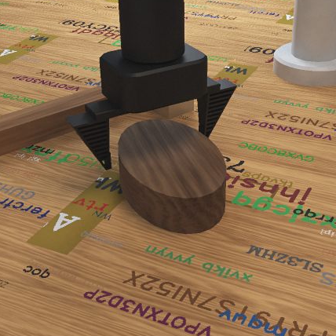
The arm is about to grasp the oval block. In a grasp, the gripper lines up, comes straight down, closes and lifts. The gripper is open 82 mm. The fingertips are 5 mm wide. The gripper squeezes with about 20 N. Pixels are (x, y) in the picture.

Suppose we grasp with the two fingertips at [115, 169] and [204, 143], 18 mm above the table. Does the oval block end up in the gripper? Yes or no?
Yes
